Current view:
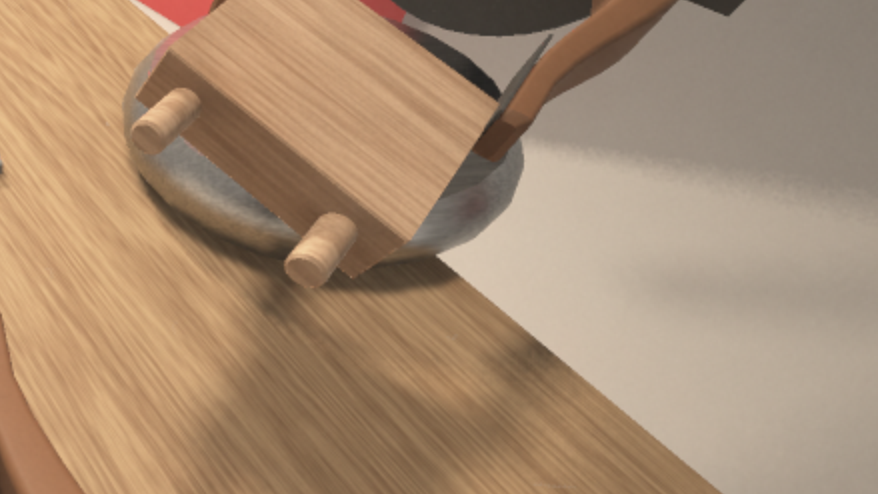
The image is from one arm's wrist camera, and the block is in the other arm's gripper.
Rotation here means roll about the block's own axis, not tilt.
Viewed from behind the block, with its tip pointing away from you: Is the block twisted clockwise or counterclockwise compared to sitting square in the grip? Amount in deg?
Counterclockwise, 12°
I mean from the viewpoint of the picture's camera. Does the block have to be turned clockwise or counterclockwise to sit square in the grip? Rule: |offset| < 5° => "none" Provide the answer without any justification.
Counterclockwise
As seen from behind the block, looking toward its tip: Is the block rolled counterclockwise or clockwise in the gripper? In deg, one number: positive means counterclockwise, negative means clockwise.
12
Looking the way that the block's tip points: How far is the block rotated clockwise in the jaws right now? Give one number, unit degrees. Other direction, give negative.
-12
